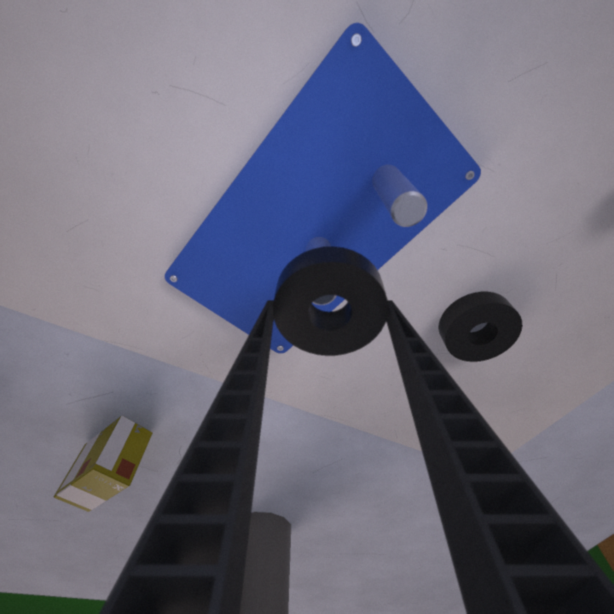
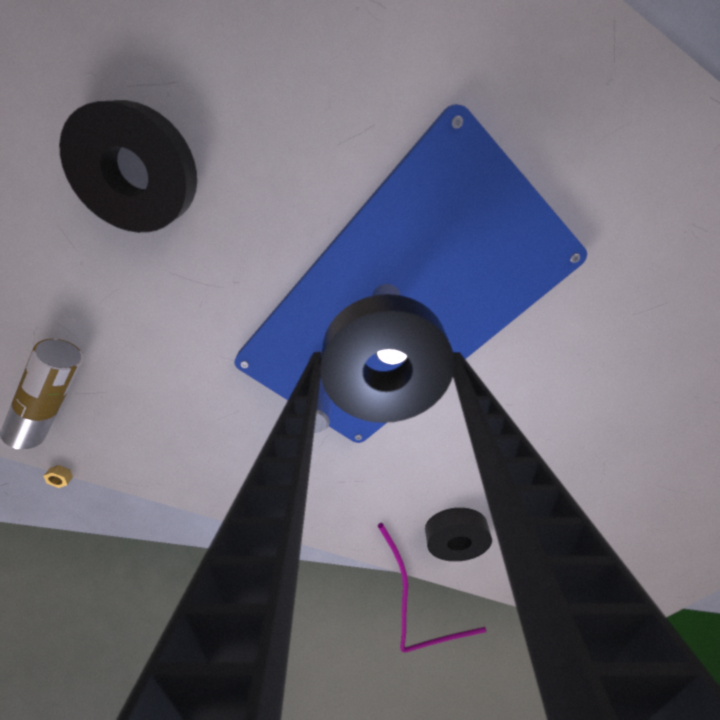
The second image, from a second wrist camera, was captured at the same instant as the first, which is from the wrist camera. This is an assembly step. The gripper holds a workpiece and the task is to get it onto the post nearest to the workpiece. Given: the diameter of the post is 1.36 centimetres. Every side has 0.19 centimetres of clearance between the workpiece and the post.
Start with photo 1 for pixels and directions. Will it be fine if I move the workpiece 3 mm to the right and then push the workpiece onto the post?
Not yet. That move goes the wrong way. Shift the workpiece 3 mm to the left. Then slide it straight on.
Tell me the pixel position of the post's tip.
(321, 293)
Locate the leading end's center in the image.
(329, 295)
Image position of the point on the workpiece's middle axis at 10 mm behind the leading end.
(329, 308)
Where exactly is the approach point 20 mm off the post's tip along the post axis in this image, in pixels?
(323, 320)
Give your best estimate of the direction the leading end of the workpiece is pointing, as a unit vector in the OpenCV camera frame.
[0.03, -0.57, 0.82]
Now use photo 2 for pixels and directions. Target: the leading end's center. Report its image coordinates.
(384, 351)
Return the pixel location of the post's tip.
(393, 350)
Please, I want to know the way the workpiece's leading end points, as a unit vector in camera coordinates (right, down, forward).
[-0.03, -0.54, 0.84]
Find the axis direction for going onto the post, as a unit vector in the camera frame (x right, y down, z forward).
[0.00, -0.56, 0.83]
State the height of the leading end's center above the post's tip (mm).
1 mm
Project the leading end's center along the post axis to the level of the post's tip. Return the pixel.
(384, 350)
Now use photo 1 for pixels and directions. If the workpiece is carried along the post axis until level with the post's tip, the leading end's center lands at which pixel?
(329, 293)
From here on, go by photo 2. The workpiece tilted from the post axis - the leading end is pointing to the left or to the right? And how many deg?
left, 2 degrees
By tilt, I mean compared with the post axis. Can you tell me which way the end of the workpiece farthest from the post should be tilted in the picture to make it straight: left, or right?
Left
